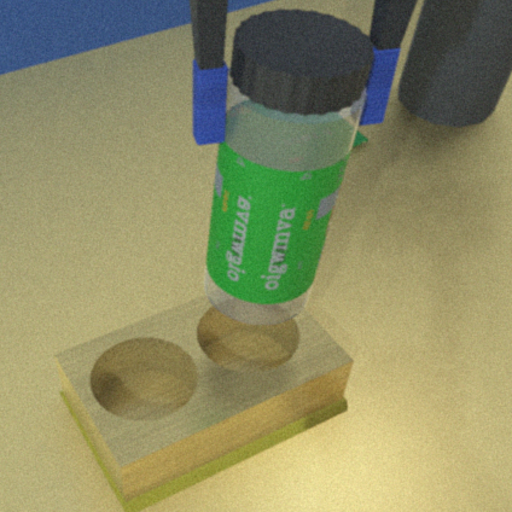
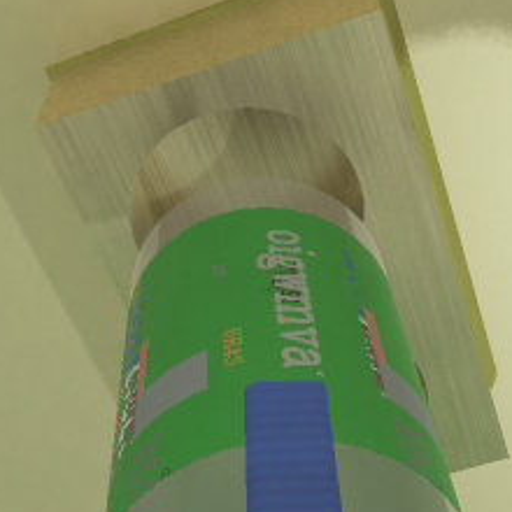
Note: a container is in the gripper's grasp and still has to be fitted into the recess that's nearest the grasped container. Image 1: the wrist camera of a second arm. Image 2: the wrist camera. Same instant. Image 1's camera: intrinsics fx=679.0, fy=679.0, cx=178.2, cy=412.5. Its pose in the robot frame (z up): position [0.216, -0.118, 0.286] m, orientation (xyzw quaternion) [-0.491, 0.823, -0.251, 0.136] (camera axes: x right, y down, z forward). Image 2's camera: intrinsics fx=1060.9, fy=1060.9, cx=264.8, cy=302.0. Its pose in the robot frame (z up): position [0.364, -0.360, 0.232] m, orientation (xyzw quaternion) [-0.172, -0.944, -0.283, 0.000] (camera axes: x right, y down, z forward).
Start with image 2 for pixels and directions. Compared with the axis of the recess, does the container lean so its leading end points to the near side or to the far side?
Far side

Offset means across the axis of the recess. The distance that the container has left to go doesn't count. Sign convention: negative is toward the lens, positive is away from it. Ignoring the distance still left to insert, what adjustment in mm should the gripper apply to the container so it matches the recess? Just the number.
1.1

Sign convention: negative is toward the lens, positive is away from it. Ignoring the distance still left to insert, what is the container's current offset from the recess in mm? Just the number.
-1.1
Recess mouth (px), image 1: (248, 333)
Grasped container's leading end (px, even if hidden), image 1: (256, 289)
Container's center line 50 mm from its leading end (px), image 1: (274, 195)
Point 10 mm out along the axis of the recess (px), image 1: (249, 318)
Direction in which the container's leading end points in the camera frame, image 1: [-0.05, 0.59, 0.81]
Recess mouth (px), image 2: (247, 217)
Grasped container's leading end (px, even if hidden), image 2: (258, 288)
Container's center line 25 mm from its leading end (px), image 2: (265, 361)
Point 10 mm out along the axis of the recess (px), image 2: (247, 240)
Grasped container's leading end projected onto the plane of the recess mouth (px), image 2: (254, 212)
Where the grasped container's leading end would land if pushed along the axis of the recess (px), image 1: (251, 335)

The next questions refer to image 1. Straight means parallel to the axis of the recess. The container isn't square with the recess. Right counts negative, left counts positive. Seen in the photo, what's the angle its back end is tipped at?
-4°

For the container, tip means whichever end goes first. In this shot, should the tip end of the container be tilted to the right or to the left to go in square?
It should be tilted to the right.

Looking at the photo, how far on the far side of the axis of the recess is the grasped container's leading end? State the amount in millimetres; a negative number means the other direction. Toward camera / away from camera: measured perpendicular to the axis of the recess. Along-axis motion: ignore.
-1.2
